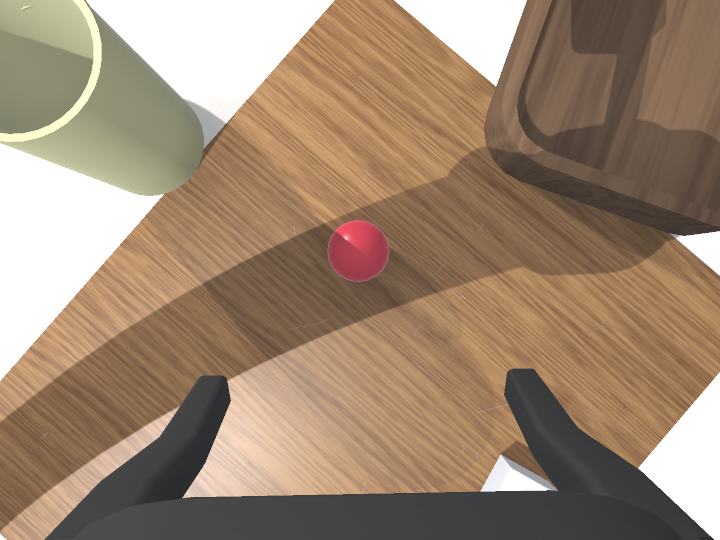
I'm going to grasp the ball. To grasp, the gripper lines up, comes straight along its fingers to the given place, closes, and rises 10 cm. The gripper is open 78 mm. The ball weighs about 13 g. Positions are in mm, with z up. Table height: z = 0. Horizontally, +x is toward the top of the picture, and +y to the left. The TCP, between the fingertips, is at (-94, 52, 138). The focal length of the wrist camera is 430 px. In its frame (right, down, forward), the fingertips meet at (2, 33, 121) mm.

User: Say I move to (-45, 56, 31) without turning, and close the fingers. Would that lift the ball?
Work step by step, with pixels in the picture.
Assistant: Open fingertips: (286, 246) and (431, 242)
Their height above the table: 31 mm
Way in: clear.
The fingers overlap it by 6 mm from their tips.
They meet a corner or a slope.
That's too steep for friction to hold.
Answer: No

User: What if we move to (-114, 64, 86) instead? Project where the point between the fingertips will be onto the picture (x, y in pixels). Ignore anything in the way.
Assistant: (336, 402)

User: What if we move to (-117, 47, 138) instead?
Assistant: (386, 466)
